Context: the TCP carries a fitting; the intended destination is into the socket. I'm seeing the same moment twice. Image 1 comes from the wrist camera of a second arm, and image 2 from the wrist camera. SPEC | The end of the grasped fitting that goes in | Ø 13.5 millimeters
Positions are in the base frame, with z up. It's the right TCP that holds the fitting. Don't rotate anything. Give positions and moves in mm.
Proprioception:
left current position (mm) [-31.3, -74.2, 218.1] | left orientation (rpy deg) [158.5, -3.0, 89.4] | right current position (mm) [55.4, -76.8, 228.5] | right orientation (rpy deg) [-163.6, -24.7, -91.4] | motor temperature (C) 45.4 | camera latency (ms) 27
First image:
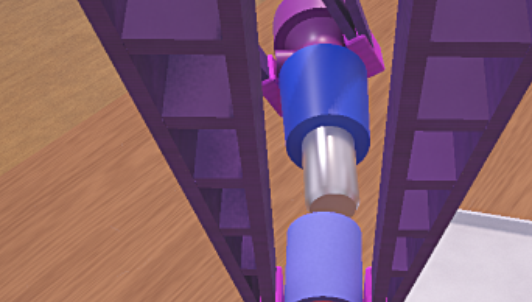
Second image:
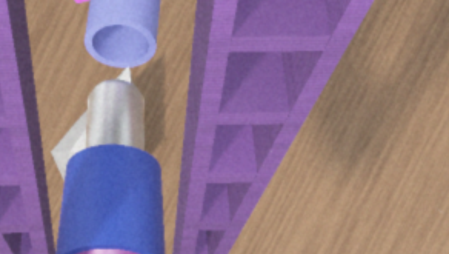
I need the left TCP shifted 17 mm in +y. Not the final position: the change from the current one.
[0.0, 17.0, 0.0]
